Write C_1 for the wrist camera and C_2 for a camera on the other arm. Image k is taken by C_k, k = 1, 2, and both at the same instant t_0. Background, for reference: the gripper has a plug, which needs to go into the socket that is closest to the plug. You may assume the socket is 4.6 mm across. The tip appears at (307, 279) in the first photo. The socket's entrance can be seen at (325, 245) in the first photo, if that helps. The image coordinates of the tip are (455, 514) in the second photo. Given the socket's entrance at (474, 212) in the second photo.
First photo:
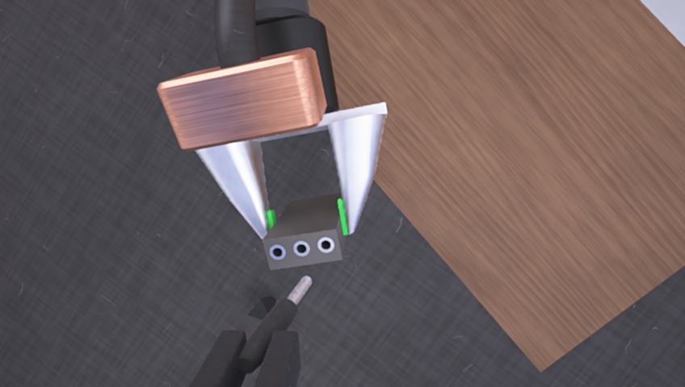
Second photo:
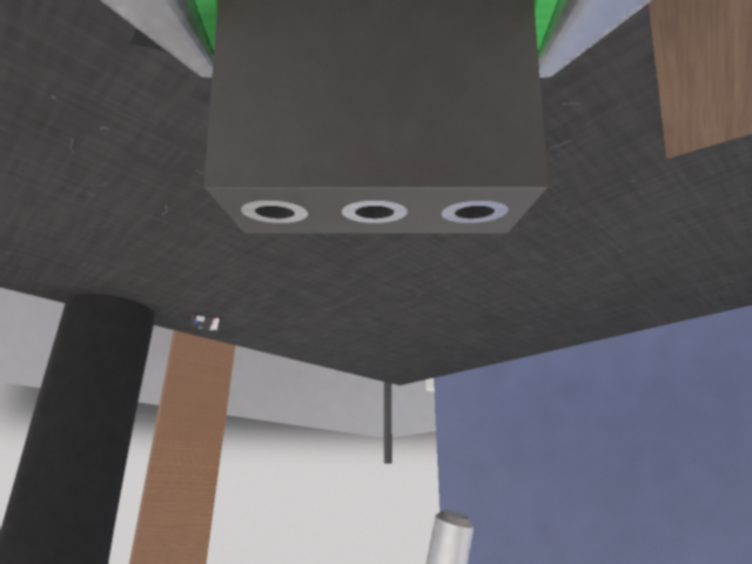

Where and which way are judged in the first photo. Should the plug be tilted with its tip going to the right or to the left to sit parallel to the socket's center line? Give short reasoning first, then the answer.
Tip at (307, 279)
30 mm back along its center line: (269, 332)
If it were straight, that would be at (291, 330)
The difference has a component of 20.2 px to the left
At about 3.41 px/mm, that's 20.2 / 3.41 = 5.9 mm
Its rear end leans asin(5.9 / 30) = 11° that way, so its tip points to the right
Final answer: left
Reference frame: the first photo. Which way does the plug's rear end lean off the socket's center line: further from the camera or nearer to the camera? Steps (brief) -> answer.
Tip at (307, 279)
30 mm back along its center line: (269, 332)
If it were straight, that would be at (291, 330)
The difference has a component of 9.9 px further from the camera
At about 2.9 px/mm, that's 9.9 / 2.9 = 3.4 mm
Its rear end leans asin(3.4 / 30) = 7° that way, so its tip points nearer to the camera
Final answer: further
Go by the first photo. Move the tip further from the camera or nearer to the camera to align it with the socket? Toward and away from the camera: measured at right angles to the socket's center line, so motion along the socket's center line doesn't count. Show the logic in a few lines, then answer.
The first photo: tip at (307, 279), socket at (325, 245)
The second photo: tip at (455, 514), socket at (474, 212)
Let g be the gap along the axis, d the offset away from the first photo's camera, and s the offset to the right in the first photo
s ≈ -3.1 mm
In the first photo it looks 14.2 mm out along the axis: 0.41 g + 0.91 d + 0.02 s = 14.2
In the second photo it looks 30.5 mm out along the axis: 0.94 g + 0.26 d + 0.21 s = 30.5
Solving: g = 32.9 mm, d = 0.8 mm
Final answer: nearer
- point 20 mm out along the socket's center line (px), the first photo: (320, 264)
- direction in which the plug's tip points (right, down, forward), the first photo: [0.28, -0.30, 0.91]
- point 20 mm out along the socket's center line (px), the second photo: (481, 387)
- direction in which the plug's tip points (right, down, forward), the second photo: [0.23, -0.96, 0.18]
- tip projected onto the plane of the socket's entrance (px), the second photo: (446, 210)
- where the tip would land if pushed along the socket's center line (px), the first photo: (318, 245)
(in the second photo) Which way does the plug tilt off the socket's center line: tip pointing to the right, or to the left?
right
